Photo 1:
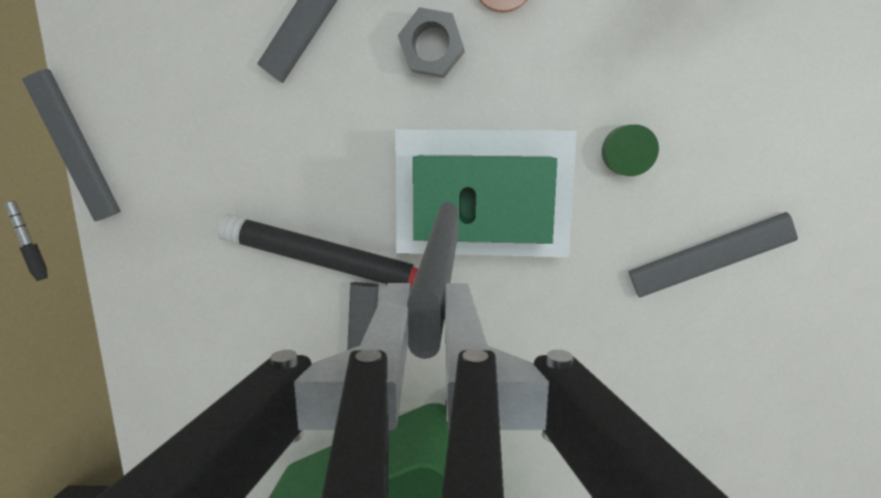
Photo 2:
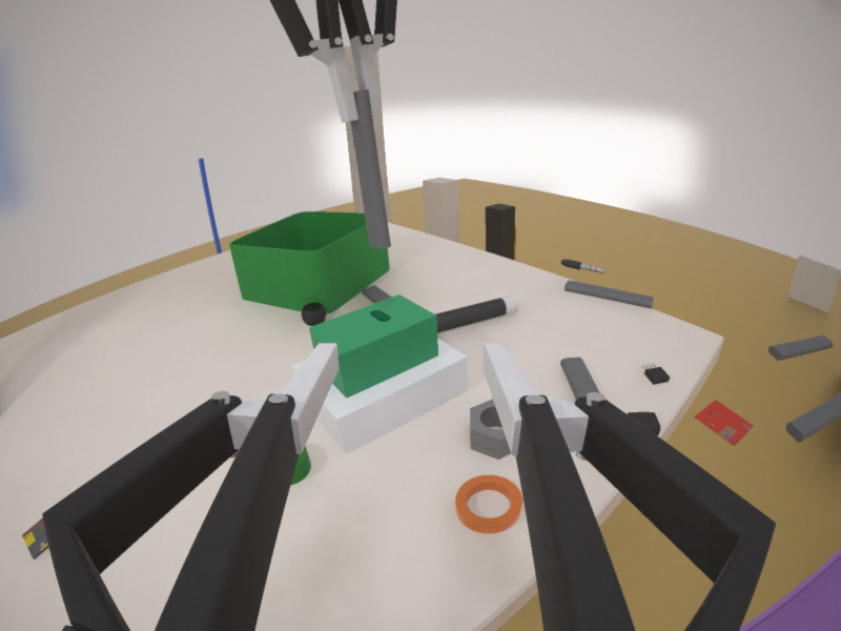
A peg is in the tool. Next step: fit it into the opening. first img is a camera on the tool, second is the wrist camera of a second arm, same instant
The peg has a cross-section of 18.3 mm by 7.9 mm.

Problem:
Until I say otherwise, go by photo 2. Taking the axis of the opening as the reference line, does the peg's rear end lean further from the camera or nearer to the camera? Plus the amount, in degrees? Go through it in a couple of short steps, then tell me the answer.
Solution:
If it were straight, the peg would be seen about 72° from end-on
It's seen about 77° from end-on
Its rear end leans 77 - 72 = 5° further from the camera, so its tip points nearer to the camera
Answer: 5 degrees further

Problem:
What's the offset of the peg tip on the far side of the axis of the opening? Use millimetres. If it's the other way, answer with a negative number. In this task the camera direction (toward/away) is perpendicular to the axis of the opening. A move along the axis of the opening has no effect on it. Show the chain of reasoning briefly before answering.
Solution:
Tip at x=380, y=245, opening at x=380, y=315
Gap along the axis ≈ 44.8 mm
Pushed straight in, it lands at x=387, y=311
Its miss has a component of 3.6 px further from the camera
Scale that way ≈ 0.71 px/mm
Offset = 3.6 / 0.71 = 5.1 mm
Answer: 5.1

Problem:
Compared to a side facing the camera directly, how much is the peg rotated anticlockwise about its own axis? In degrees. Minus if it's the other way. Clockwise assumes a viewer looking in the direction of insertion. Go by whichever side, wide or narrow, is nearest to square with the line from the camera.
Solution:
29

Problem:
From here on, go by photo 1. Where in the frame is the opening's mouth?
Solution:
x=467, y=205

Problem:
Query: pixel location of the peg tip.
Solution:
x=448, y=223

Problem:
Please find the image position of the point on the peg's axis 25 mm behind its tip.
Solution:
x=444, y=241

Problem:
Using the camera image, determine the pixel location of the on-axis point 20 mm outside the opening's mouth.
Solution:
x=466, y=211

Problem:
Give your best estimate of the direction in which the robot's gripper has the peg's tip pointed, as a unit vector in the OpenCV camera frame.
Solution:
[0.08, -0.31, 0.95]

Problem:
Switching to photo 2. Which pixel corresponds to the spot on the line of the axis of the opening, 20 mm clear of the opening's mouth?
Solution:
x=376, y=287

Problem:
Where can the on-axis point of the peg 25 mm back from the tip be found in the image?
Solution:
x=374, y=205

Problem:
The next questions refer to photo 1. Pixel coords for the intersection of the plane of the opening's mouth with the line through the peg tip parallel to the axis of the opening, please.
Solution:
x=454, y=209

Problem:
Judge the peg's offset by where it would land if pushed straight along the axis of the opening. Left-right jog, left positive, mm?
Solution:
-6.6 mm

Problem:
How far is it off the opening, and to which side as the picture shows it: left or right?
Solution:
6.6 mm to the left

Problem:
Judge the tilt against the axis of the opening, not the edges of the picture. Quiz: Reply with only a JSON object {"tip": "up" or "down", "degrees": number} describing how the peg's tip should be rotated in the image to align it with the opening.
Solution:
{"tip": "down", "degrees": 6}
